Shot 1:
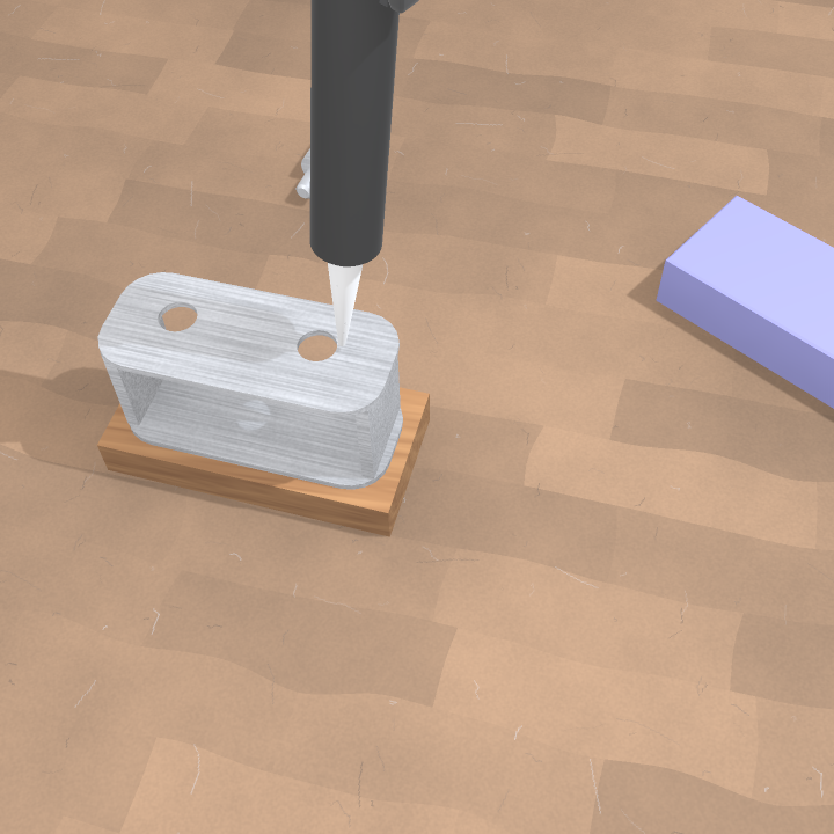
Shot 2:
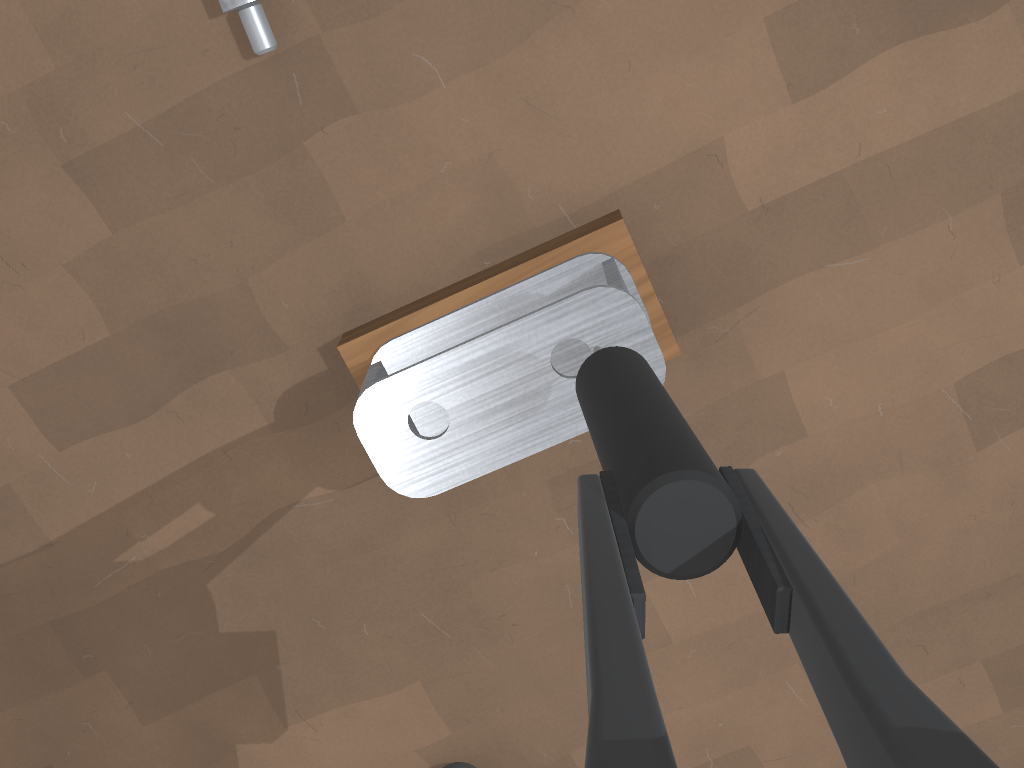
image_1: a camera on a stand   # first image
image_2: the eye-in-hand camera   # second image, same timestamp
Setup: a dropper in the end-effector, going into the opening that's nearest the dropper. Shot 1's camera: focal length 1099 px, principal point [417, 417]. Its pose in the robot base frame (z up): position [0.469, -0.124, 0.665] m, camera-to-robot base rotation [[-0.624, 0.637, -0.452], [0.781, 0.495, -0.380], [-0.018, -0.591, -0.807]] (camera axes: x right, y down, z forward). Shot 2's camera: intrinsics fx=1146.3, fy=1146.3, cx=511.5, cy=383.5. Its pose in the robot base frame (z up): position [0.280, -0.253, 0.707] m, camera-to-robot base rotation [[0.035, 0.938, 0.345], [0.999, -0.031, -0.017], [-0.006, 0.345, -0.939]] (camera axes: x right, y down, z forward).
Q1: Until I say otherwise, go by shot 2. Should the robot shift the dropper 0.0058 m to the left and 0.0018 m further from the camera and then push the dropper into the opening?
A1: Not yet. Tilt the dropper's rear end 3 degrees to the left and 5 degrees further from the camera, pivoting on its tip. Then make that move, and push it straight in.
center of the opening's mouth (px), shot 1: [317, 345]
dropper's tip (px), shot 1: [342, 343]
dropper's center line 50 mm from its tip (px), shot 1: [349, 163]
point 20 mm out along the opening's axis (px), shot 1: [308, 285]
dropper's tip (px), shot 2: [597, 349]
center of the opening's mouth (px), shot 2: [571, 358]
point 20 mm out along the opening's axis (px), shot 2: [576, 391]
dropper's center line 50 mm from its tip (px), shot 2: [628, 413]
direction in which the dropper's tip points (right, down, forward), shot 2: [-0.03, -0.25, 0.97]
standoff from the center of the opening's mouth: 0.0022 m
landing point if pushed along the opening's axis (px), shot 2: [596, 346]
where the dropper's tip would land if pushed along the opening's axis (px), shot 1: [342, 349]
